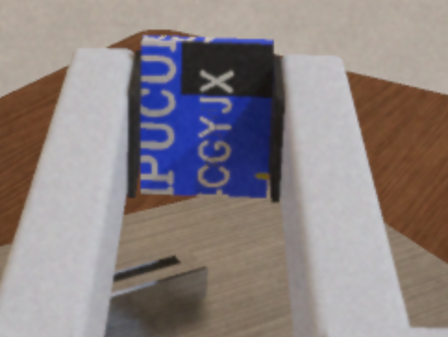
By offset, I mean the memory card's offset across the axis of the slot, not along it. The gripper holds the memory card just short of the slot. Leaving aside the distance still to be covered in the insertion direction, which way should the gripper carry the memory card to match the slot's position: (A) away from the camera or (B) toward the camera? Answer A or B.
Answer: B
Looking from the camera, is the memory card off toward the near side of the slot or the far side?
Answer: Far side
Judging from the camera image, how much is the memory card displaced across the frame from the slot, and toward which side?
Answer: 14.3 mm toward the right
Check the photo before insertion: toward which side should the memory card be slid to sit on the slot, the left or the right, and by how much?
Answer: The left, 14.3 mm
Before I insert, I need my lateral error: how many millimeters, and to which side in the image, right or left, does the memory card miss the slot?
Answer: 14.3 mm, right
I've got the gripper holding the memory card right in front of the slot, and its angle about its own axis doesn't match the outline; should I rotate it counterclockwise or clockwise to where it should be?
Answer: Rotate it 34° counterclockwise.
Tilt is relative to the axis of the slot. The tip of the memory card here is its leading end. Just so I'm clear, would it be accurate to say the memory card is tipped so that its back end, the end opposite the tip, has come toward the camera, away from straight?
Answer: Yes
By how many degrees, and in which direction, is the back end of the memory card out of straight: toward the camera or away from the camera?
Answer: 5°, toward the camera
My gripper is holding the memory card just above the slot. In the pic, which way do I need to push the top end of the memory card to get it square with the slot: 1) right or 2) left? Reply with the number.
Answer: 1
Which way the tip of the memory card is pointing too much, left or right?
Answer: It points too much to the right.
